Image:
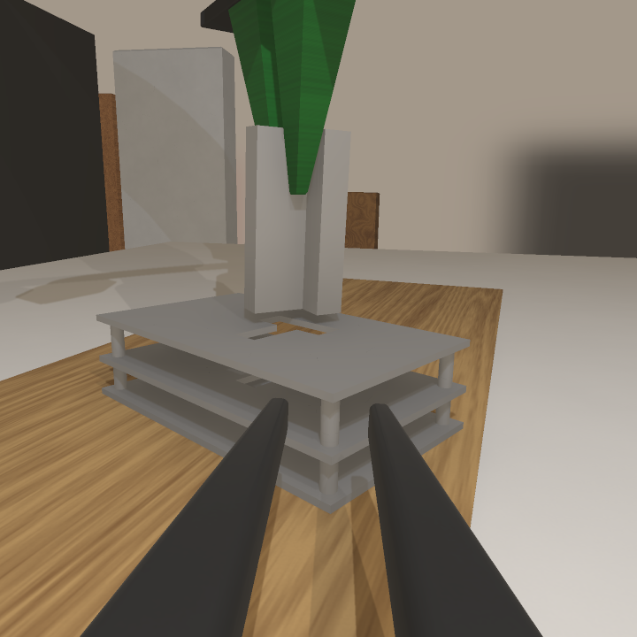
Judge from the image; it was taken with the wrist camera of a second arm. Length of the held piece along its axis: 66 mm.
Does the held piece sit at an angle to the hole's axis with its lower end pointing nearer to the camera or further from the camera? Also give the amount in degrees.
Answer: 2° further
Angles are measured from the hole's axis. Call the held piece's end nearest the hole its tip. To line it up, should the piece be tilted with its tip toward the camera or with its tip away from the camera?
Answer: Tilt it 2° with its tip toward the camera.
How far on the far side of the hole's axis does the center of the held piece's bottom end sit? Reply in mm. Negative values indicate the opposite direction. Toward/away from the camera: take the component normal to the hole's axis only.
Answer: 16.4
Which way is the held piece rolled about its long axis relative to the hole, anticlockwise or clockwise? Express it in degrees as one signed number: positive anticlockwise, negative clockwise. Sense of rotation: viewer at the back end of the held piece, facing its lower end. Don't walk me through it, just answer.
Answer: -16
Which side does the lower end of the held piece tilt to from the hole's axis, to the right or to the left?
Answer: left
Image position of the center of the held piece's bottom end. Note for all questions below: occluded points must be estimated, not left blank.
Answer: (285, 307)
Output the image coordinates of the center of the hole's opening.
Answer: (278, 329)
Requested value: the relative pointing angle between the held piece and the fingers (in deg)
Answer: 3
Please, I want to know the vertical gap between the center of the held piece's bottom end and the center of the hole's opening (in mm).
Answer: 4.8
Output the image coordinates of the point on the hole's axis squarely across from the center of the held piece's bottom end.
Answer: (278, 316)
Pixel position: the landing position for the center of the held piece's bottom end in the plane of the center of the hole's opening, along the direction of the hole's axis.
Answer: (285, 319)
